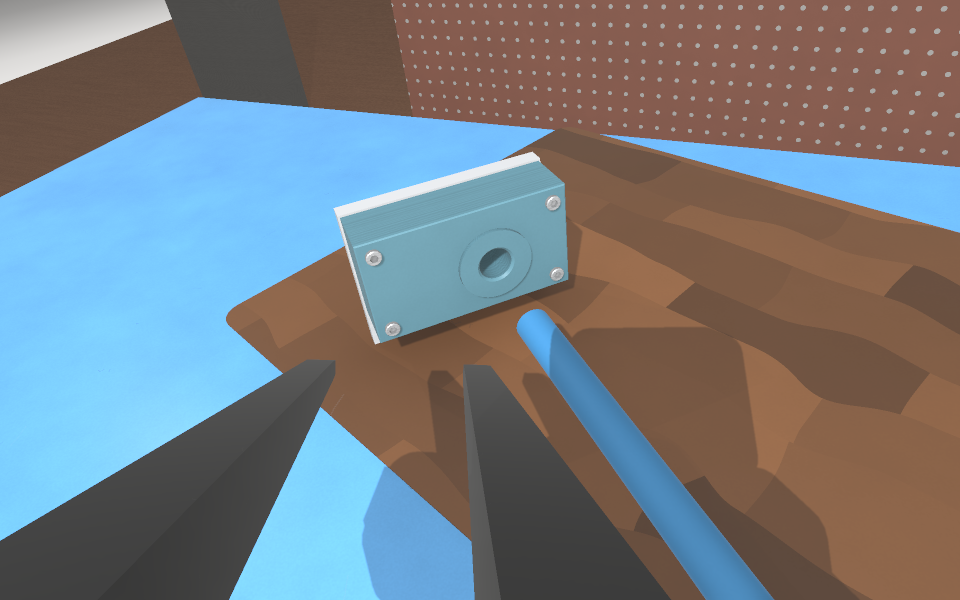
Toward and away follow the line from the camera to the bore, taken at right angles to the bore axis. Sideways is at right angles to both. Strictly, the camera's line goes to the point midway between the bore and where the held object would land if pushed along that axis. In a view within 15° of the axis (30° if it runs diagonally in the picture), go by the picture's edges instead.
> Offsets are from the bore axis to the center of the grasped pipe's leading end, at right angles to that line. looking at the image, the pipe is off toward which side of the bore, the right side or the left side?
the left side
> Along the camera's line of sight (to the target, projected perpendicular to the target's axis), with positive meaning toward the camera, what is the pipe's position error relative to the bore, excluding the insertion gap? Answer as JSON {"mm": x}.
{"mm": -1.9}
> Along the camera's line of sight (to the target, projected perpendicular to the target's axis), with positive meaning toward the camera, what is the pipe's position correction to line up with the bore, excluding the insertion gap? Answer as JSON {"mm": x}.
{"mm": 1.9}
